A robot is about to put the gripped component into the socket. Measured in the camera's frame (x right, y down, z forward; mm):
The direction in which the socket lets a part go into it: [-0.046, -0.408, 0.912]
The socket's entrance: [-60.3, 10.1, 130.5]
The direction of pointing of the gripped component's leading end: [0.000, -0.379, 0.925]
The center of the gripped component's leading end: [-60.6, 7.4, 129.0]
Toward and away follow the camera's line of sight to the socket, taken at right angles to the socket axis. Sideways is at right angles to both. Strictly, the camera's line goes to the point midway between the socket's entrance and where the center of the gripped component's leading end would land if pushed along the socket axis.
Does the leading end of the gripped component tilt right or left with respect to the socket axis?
right
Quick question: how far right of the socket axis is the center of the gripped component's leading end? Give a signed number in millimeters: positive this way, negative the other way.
-2.2
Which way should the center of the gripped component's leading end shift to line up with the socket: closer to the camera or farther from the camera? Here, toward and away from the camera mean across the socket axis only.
farther
